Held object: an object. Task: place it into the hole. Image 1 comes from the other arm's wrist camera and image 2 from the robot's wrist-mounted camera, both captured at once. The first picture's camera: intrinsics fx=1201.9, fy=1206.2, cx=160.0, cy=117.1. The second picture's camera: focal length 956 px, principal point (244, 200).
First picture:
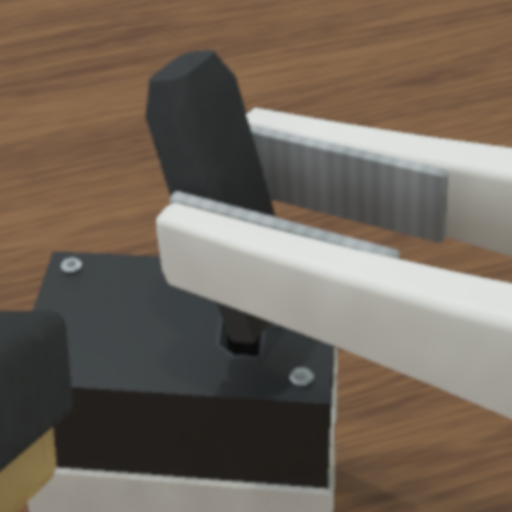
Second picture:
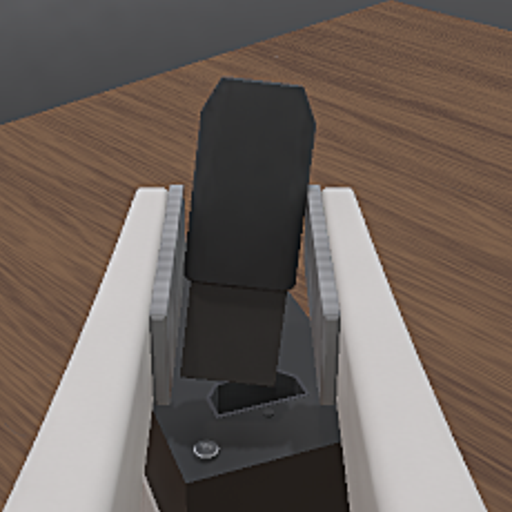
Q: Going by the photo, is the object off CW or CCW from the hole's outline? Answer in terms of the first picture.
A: It's off 21° CW.
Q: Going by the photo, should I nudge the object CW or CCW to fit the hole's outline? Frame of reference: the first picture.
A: Nudge it 21° CCW.
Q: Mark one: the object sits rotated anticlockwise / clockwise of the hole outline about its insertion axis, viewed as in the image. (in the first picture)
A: clockwise
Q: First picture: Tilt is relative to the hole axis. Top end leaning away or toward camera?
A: away
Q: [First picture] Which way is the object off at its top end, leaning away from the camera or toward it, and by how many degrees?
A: Away from the camera, 14°
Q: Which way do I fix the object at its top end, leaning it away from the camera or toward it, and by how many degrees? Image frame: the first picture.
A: Toward the camera, 14°
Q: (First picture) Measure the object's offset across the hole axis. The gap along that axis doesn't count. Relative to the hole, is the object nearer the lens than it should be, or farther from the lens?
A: Nearer
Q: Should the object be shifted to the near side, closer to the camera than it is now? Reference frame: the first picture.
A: No
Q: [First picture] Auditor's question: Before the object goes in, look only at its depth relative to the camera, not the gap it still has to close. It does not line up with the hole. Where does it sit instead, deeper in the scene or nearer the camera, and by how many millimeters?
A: Nearer the camera, 7.4 mm
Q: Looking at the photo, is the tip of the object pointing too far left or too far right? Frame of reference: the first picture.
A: It's pointing too far right.
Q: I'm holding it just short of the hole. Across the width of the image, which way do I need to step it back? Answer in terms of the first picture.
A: To the left.
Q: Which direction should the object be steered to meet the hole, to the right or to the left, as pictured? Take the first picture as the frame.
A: It should be steered to the left.
